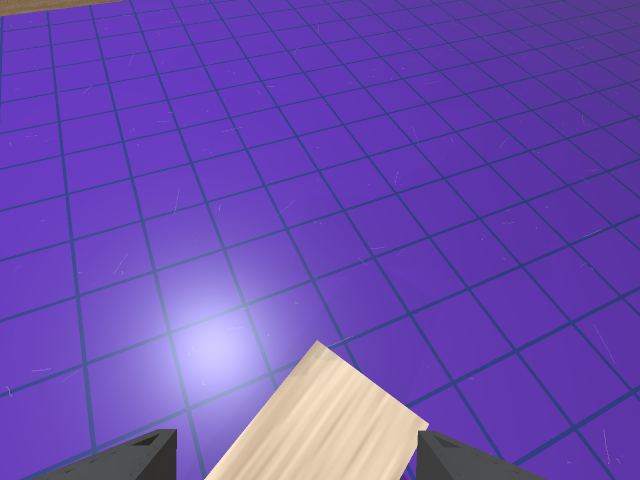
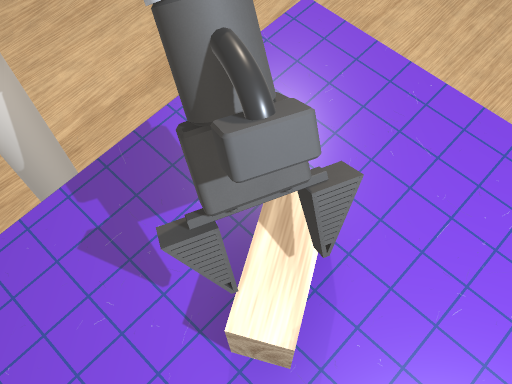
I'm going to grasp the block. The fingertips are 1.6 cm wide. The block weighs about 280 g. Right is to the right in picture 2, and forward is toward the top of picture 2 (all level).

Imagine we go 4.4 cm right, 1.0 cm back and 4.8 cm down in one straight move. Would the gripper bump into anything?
Yes
